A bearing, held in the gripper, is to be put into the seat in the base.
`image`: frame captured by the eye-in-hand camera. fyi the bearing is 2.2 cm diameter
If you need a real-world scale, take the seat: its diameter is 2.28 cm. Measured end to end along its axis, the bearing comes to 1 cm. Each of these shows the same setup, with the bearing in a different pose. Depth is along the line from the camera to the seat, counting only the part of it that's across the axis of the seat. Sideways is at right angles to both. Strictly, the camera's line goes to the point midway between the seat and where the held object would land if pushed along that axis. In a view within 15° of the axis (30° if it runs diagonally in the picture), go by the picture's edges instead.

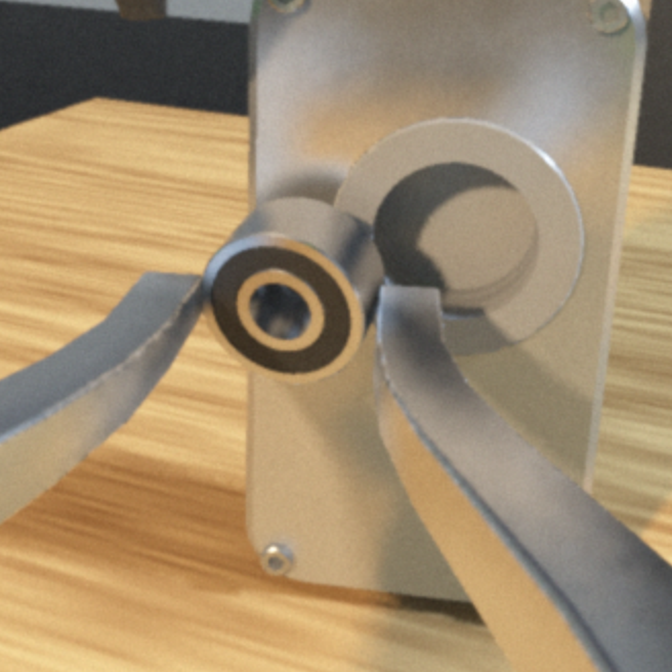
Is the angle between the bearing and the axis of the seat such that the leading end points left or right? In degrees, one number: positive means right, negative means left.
6
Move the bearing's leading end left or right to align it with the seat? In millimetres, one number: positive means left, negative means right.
-18.1
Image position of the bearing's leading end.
(306, 270)

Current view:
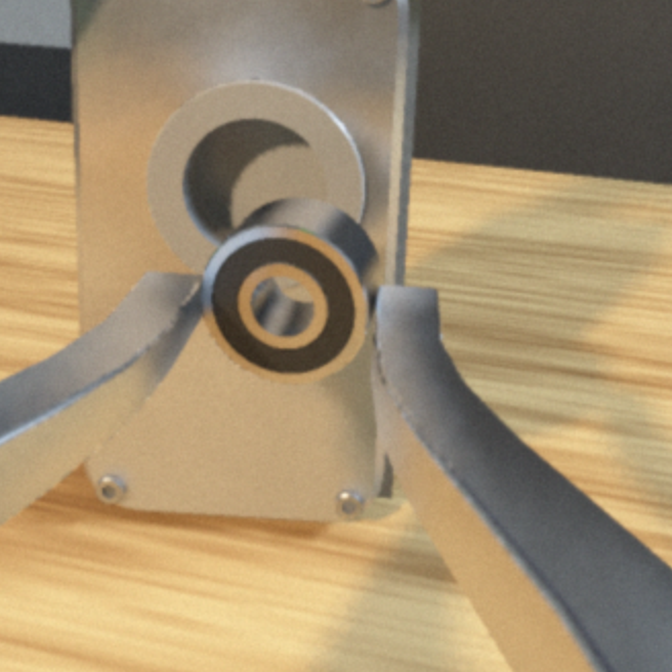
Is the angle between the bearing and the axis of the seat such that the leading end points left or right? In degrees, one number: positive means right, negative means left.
6
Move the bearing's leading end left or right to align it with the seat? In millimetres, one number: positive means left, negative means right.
11.4
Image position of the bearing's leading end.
(303, 273)

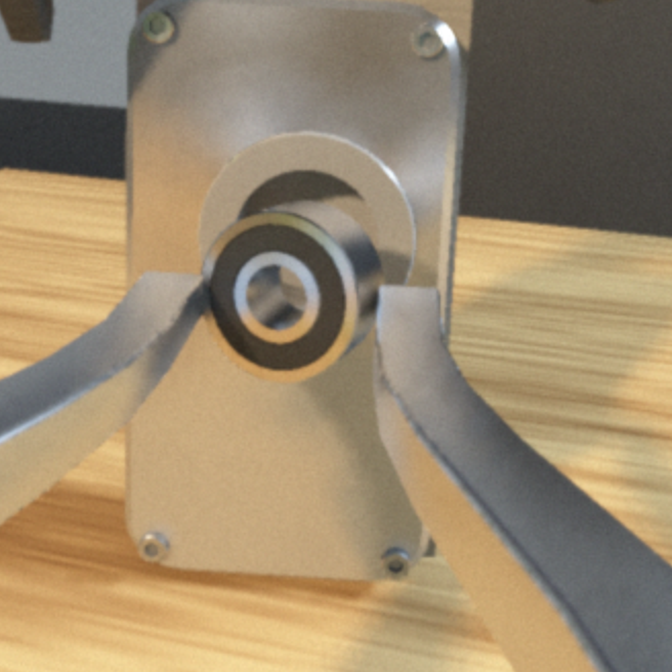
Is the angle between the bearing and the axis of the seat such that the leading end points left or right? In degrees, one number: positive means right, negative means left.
17
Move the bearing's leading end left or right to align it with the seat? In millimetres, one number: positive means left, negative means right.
2.2
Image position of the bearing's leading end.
(307, 280)

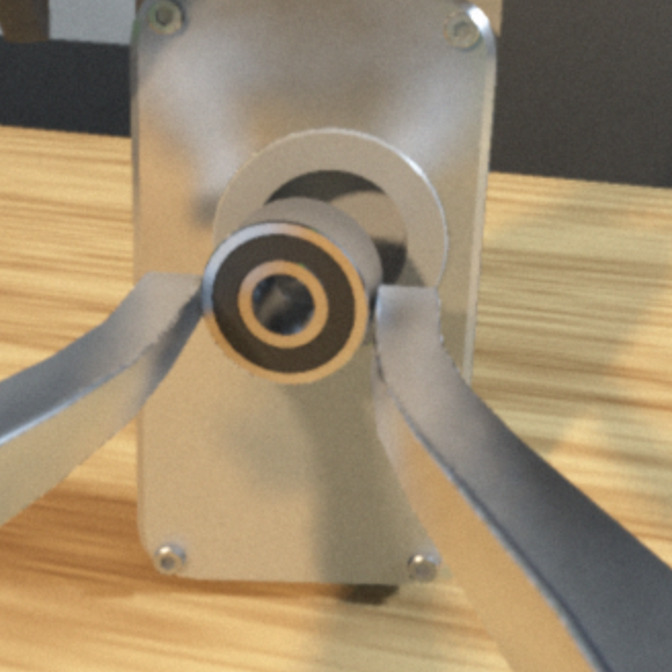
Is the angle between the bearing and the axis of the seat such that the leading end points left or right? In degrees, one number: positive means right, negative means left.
11
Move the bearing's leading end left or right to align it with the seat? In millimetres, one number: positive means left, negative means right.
-3.2
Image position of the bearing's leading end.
(303, 275)

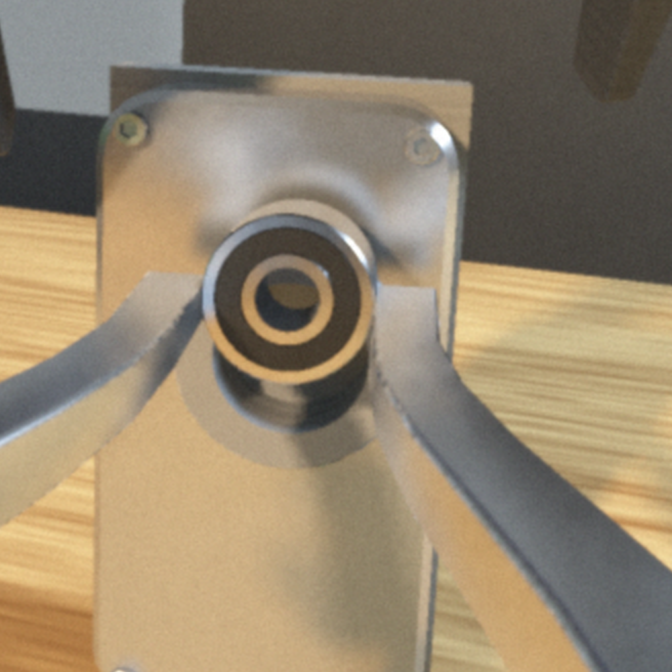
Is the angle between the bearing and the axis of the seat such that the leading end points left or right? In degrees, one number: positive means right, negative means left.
1
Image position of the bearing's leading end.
(297, 278)

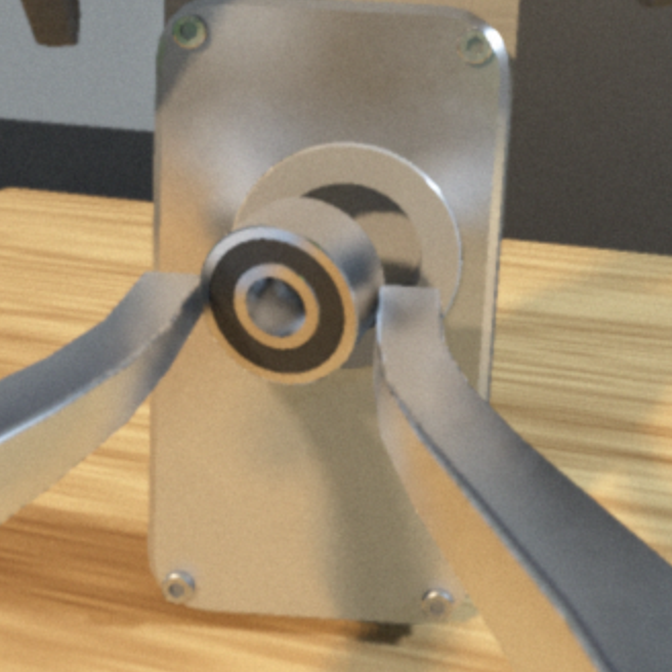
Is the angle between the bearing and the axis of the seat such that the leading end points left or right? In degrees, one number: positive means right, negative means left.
13
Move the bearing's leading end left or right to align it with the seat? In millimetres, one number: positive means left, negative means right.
-4.4
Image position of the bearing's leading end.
(307, 273)

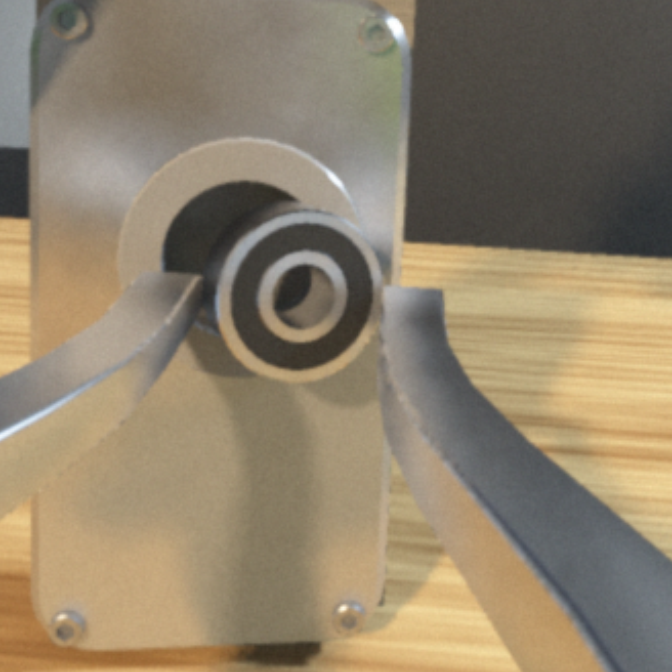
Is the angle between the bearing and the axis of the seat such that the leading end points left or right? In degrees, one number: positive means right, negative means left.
-14
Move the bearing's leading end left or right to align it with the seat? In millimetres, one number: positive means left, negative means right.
5.2
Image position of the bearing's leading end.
(282, 281)

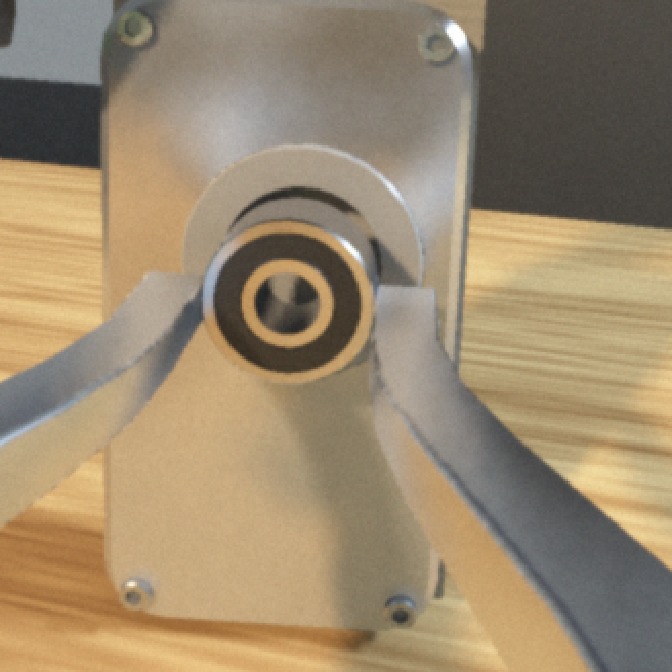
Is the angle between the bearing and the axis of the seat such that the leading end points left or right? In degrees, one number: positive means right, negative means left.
0
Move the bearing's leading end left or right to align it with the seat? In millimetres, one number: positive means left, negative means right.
0.0
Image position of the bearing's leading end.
(297, 276)
